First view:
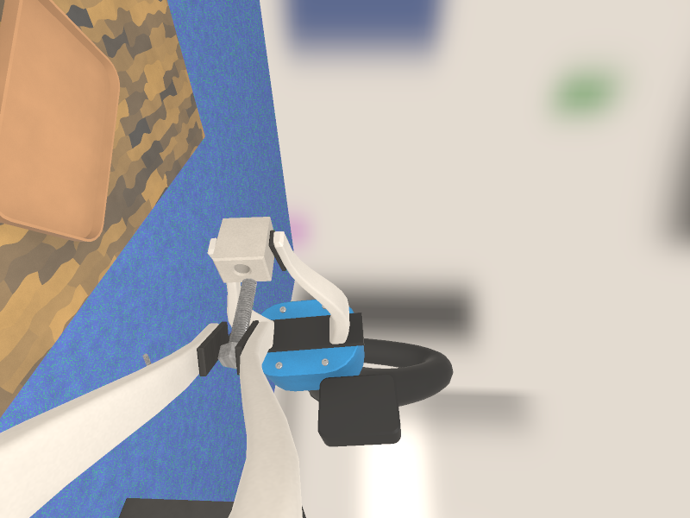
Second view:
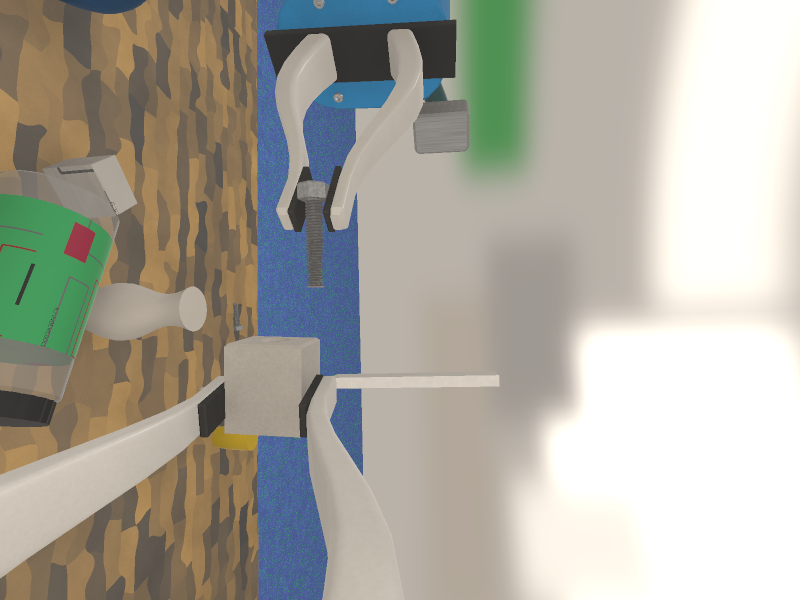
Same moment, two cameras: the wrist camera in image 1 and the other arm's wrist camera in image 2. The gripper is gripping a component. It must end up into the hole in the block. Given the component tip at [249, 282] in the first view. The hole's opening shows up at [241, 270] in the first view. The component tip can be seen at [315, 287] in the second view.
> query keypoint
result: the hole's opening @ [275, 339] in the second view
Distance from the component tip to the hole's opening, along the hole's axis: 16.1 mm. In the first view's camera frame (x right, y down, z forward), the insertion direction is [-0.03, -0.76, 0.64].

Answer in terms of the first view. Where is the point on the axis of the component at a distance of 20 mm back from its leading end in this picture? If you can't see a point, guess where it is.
[240, 326]

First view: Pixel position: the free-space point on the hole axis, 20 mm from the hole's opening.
[234, 307]

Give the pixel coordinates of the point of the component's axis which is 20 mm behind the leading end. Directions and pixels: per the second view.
[314, 226]

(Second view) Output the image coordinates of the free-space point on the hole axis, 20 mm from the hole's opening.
[275, 274]

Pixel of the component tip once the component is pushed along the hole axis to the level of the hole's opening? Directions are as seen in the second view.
[315, 335]

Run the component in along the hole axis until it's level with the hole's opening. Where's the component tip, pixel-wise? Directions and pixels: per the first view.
[255, 252]

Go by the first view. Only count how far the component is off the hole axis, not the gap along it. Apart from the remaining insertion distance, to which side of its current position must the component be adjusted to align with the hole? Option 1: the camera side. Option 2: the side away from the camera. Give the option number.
2

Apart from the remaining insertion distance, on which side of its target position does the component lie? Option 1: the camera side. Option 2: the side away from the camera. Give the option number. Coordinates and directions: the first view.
1

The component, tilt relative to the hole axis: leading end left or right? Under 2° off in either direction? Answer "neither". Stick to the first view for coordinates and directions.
neither

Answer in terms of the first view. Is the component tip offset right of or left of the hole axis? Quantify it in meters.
0.0041 m right
